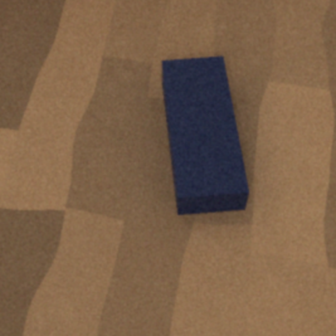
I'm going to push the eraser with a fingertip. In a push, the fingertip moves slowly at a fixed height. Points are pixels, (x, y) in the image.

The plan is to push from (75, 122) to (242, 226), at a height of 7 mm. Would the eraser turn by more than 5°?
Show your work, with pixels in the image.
In the image, it goes mostly right.
The center of mass is at (201, 131).
The push's line passes below the center of mass.
Pushing right, below the center of mass, turns it counterclockwise.
Answer: Yes
